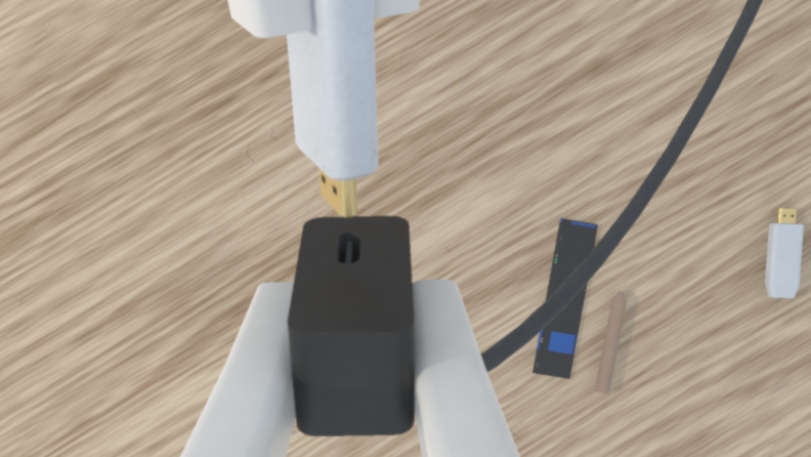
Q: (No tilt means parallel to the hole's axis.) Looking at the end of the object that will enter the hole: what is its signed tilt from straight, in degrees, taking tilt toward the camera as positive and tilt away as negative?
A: -2.5°
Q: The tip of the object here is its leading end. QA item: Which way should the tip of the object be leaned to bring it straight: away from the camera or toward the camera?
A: The tip should be leaned 2.5° toward the camera.
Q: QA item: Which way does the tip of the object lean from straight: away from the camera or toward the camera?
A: The tip leans 2.5° away from the camera.
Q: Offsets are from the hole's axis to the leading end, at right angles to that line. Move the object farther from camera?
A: Yes
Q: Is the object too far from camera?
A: No
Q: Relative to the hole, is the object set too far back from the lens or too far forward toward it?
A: Too far forward toward the lens, 1.2 mm.
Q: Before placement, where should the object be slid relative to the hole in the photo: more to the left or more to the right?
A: It should be slid more to the right.
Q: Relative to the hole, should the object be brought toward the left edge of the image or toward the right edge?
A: It should be brought toward the right edge.
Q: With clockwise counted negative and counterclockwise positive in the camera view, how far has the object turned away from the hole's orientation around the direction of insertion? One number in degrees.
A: +27.1°
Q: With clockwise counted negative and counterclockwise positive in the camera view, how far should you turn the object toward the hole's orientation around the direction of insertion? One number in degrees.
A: -27.1°
